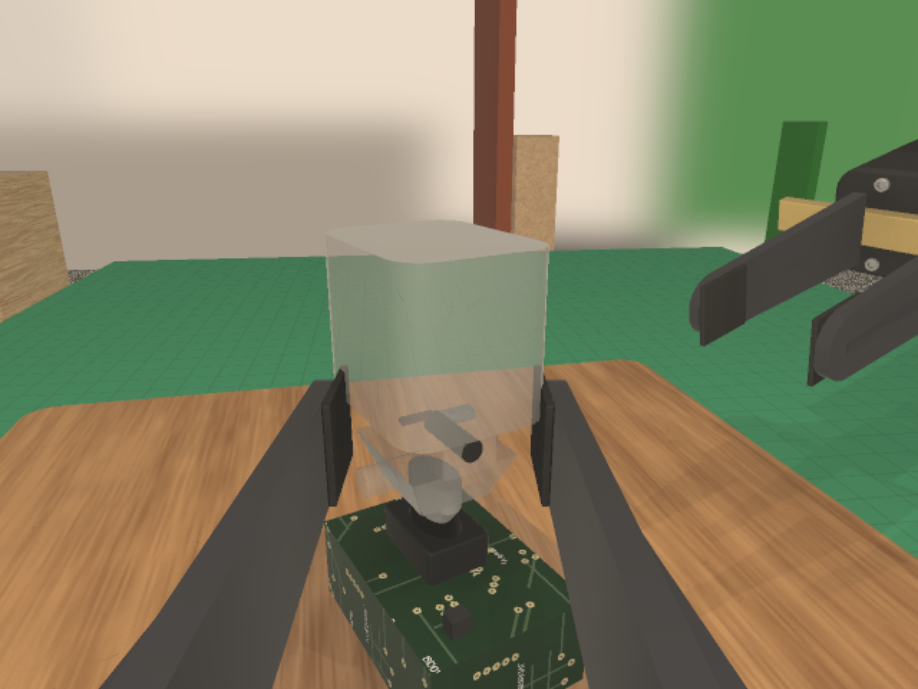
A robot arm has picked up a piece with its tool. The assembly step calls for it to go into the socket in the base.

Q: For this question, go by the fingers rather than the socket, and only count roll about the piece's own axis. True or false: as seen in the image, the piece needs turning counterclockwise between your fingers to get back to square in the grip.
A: False
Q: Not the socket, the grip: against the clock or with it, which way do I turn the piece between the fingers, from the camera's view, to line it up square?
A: with
